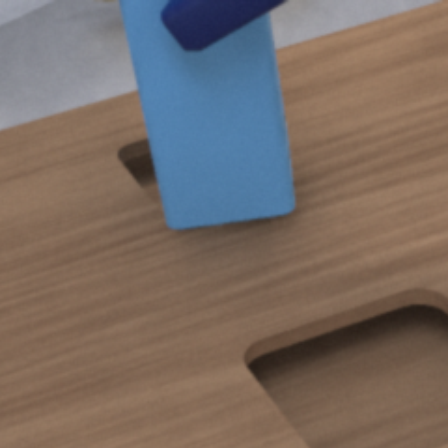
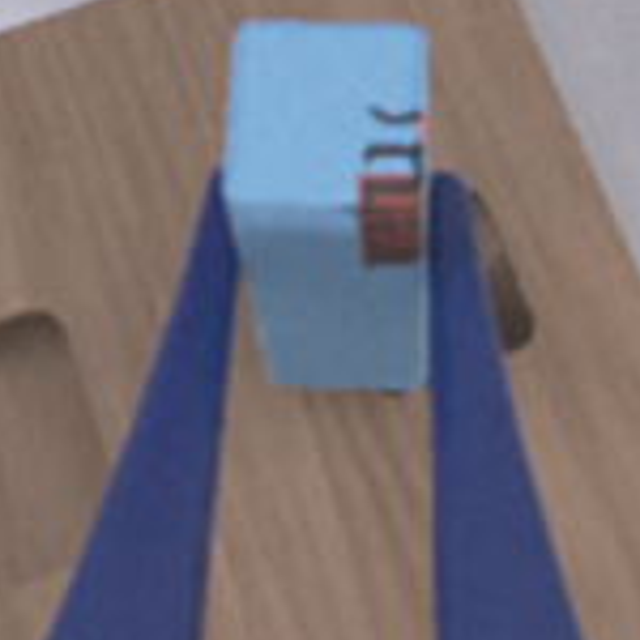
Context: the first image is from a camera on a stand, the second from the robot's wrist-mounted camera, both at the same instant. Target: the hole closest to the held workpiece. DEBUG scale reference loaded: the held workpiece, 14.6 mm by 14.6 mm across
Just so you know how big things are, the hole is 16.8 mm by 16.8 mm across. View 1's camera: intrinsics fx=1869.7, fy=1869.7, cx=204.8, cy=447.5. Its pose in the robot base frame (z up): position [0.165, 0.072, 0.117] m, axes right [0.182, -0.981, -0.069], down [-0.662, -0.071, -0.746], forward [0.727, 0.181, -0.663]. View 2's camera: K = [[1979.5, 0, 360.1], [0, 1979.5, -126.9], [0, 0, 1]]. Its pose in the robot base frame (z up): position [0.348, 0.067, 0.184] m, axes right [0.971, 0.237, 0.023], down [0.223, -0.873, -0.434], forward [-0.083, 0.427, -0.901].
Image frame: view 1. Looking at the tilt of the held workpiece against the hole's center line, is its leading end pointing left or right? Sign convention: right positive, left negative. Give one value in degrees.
5
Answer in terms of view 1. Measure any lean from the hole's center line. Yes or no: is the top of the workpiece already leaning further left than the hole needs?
yes
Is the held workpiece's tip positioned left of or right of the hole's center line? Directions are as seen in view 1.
right
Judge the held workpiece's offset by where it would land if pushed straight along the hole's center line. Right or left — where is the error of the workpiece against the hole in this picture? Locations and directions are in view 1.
Right
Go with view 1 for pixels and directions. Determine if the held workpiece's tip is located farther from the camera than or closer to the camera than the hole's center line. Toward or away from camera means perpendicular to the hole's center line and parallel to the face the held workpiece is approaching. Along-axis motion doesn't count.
closer
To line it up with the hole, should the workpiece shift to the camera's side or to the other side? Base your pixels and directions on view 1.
the other side
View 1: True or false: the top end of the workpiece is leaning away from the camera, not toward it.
False
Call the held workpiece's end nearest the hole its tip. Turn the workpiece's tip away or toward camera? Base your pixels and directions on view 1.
toward
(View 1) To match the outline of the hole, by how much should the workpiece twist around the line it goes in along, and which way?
Anticlockwise, 23°.
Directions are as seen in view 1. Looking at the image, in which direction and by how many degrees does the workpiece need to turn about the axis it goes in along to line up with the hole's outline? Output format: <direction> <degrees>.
counterclockwise 23
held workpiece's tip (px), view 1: (230, 188)
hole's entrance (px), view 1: (203, 162)
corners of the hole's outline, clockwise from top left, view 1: (110, 149), (237, 110), (299, 177), (166, 219)
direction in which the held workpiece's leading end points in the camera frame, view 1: [0.15, 0.70, 0.70]
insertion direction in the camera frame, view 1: [0.07, 0.75, 0.66]
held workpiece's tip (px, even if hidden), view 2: (350, 314)
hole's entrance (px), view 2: (428, 289)
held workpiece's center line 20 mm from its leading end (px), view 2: (341, 239)
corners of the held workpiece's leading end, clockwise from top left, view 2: (287, 249), (418, 252), (415, 382), (280, 378)
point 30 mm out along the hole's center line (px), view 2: (448, 199)
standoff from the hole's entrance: 1 mm
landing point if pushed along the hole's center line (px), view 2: (350, 317)
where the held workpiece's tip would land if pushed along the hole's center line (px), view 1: (230, 196)
